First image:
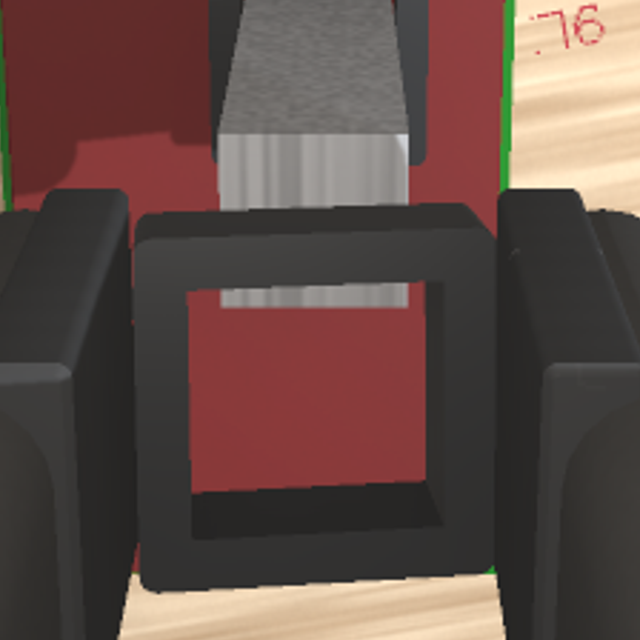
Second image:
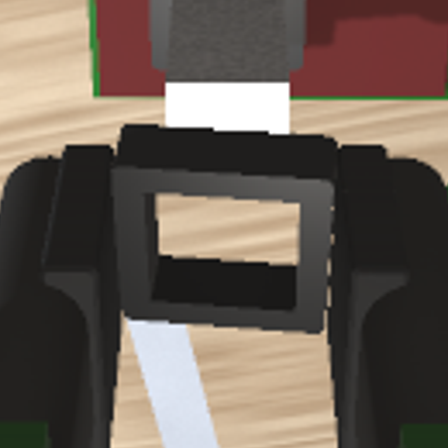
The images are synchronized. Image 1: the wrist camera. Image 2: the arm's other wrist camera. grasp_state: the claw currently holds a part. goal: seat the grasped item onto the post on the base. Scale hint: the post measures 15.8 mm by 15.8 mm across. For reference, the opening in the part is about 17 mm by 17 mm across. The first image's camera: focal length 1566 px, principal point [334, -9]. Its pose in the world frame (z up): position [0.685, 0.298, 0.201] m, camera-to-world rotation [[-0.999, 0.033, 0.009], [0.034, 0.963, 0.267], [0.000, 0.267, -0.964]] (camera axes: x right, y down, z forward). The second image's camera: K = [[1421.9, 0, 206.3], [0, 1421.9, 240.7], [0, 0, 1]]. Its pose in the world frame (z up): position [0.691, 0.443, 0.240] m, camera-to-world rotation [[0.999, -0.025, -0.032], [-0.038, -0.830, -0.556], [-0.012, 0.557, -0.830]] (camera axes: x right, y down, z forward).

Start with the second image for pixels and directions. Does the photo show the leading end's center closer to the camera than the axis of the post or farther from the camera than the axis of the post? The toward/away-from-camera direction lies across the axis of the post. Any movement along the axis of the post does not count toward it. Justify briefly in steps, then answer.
The second image: leading end at [229, 207], post at [227, 137]
The first image: leading end at [307, 371], post at [313, 222]
Let g be the gap along the axis, d the offset away from the second image's camera, and s the offset to the right in the second image
s ≈ 0.2 mm
In the second image it looks 8.2 mm out along the axis: 0.5 g + 0.87 d = 8.2
In the first image it looks 10.6 mm out along the axis: 0.4 g - 0.91 d + 0.03 s = 10.6
Solving: g = 20.8 mm, d = -2.5 mm
Answer: closer
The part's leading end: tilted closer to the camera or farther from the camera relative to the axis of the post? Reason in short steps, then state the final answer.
Leading end at [229, 207]
10 mm back along its center line: [219, 268]
If it were straight, that would be at [229, 256]
The difference has a component of 12.8 px farther from the camera
At about 7.39 px/mm, that's 12.8 / 7.39 = 1.7 mm
Its tail end leans asin(1.7 / 10) = 10° that way, so its leading end points closer to the camera
Answer: closer
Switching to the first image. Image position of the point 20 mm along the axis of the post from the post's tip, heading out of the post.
[310, 336]
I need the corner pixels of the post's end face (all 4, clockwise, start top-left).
[218, 133], [408, 133], [406, 307], [221, 307]
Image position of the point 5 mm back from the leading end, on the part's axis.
[314, 396]
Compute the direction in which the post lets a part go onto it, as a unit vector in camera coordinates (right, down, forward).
[0.00, -0.27, 0.96]
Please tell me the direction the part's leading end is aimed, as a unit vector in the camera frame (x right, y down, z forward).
[-0.10, -0.09, 0.99]
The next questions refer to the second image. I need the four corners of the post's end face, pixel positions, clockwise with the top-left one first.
[165, 82], [290, 83], [286, 189], [167, 188]
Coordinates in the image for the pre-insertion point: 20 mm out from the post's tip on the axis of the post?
[227, 221]
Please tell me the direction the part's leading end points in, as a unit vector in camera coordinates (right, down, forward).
[0.12, -0.69, 0.71]
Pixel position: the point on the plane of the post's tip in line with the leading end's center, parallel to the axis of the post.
[229, 121]
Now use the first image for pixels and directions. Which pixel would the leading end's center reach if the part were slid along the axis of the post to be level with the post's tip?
[311, 248]
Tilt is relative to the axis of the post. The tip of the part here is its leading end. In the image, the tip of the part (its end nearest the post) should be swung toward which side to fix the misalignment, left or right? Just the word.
right
